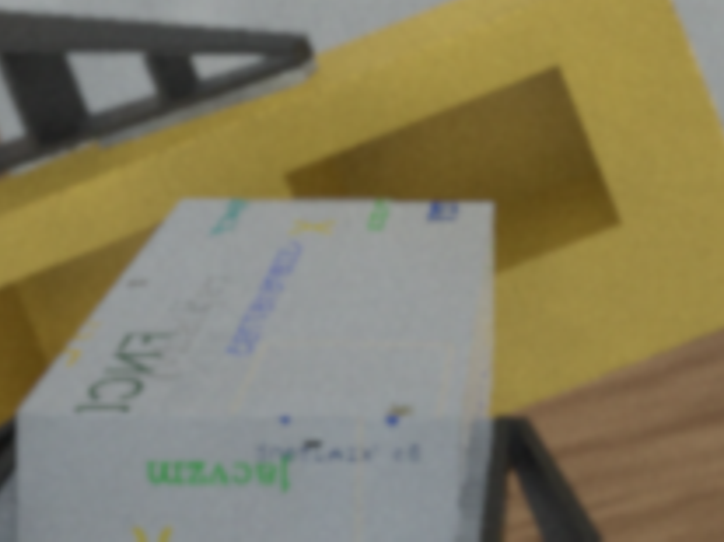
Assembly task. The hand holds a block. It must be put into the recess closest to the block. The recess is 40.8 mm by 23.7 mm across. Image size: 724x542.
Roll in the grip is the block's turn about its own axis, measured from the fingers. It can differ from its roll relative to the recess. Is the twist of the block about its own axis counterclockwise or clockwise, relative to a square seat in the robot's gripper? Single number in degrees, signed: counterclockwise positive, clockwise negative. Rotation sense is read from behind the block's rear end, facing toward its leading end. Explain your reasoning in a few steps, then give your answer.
Across its leading end, its midline runs from (181,286) to (492,290)
Square in the fingers, that would run from (181,286) to (492,290)
So it's rolled about 0°
Final answer: 0
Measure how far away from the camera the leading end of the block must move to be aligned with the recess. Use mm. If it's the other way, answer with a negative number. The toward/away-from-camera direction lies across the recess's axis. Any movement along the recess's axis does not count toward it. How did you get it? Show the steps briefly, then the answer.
Leading end at (337,288), recess at (452,198)
Gap along the axis ≈ 13.4 mm
Pushed straight in, it lands at (356,240)
Its miss has a component of 69.3 px away from the camera
Scale that way ≈ 7.27 px/mm
Offset = 69.3 / 7.27 = 9.5 mm
Final answer: -9.5
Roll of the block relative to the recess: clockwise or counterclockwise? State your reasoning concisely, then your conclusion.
Across its leading end, its midline runs from (181,286) to (492,290)
Matched to the recess, that would run from (192,345) to (481,231)
So it's rolled about 22° clockwise
Final answer: Clockwise
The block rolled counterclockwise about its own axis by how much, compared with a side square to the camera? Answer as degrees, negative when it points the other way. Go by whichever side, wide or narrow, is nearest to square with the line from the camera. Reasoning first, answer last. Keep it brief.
Across its leading end, its midline runs from (181,286) to (492,290)
Square to the camera, that would run from (192,230) to (481,346)
So it's rolled about 21° counterclockwise
Final answer: 21
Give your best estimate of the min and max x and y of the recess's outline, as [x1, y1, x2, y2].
[282, 63, 623, 333]
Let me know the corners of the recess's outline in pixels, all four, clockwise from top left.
(282,173), (558,63), (623,224), (347,333)
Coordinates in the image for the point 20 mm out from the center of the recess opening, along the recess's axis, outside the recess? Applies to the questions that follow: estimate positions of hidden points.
(436,268)
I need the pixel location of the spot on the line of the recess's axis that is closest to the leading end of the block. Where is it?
(442,243)
